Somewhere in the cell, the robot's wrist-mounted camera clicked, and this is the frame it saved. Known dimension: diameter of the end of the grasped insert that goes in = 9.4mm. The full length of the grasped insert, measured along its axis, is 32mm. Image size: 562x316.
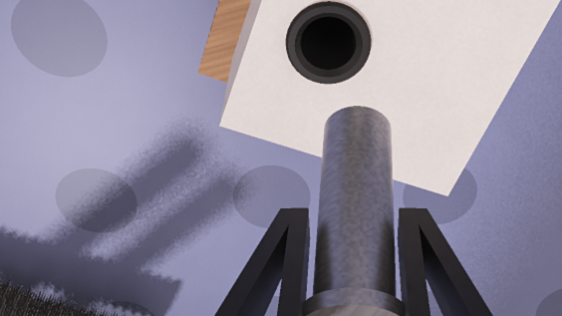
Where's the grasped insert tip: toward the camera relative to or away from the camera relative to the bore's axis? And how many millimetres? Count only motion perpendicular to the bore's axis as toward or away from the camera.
away, 2.5 mm

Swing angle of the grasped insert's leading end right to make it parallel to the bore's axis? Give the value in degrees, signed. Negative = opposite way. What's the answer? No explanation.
-7

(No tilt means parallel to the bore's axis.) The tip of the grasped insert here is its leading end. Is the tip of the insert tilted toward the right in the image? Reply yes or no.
yes

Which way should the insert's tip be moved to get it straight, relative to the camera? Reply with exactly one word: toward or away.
away

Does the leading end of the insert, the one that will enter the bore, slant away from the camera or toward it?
toward

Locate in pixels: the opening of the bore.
(328, 45)

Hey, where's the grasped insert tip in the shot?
(357, 131)

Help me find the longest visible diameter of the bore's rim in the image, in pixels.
56 px

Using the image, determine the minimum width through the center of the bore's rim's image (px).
53 px

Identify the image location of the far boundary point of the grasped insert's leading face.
(361, 154)

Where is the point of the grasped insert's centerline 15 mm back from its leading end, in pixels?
(356, 214)

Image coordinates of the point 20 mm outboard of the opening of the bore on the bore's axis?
(335, 97)

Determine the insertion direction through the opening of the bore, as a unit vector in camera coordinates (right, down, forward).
[-0.08, -0.54, 0.84]

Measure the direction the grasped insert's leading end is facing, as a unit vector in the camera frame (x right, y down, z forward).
[0.02, -0.74, 0.67]
